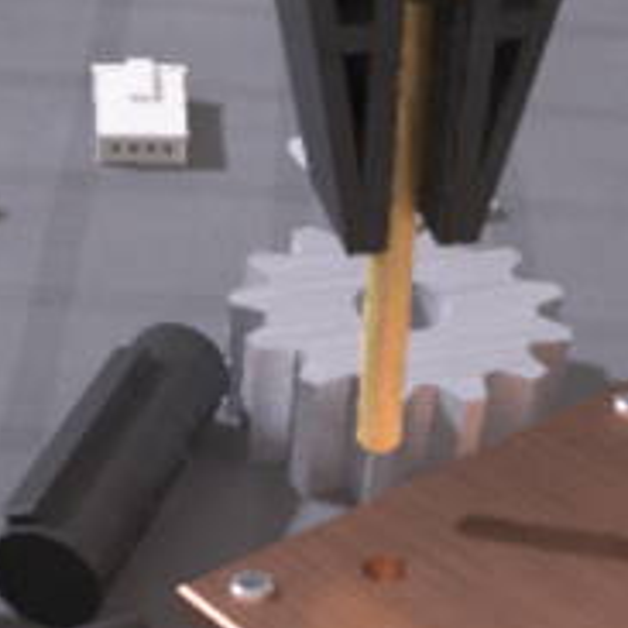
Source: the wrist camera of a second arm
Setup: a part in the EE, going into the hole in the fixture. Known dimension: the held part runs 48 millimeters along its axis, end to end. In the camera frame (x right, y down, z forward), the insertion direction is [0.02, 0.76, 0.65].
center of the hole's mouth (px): (386, 568)
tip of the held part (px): (378, 444)
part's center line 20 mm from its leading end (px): (389, 276)
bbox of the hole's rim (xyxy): [361, 554, 411, 583]
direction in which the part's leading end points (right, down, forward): [0.01, 0.72, 0.69]
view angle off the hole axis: 54.1°
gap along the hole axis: 0.0090 m
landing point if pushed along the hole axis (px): (375, 513)
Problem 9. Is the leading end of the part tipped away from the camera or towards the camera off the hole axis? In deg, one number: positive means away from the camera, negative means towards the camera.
3.1
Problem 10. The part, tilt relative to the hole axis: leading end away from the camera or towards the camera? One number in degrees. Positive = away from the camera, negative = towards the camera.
3.1
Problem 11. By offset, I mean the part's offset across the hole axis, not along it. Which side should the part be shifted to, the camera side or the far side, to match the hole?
The camera side, 10.3 mm.
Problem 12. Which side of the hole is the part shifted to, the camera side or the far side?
The far side, 10.3 mm.
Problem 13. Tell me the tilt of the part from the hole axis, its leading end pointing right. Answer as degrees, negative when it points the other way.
-1.0
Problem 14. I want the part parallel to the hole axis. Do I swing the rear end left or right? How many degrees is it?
1.0° left
